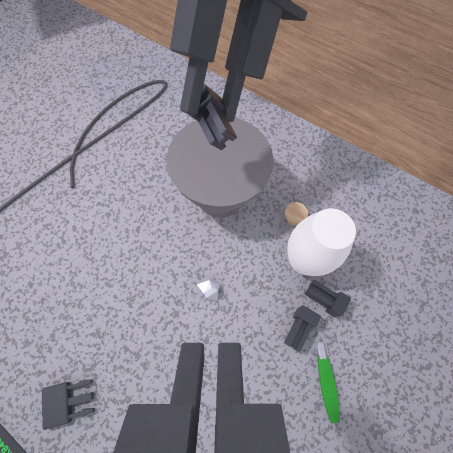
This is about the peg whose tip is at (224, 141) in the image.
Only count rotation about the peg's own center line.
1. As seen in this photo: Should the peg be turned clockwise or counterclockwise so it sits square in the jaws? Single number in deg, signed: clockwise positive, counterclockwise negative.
-19.8
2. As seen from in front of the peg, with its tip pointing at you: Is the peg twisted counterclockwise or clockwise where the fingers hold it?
Clockwise
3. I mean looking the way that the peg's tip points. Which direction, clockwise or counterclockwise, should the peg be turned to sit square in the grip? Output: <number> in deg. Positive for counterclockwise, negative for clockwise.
-19.8
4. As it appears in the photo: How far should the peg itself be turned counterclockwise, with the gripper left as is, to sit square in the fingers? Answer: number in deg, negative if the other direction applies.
+19.8
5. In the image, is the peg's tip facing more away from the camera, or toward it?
Toward
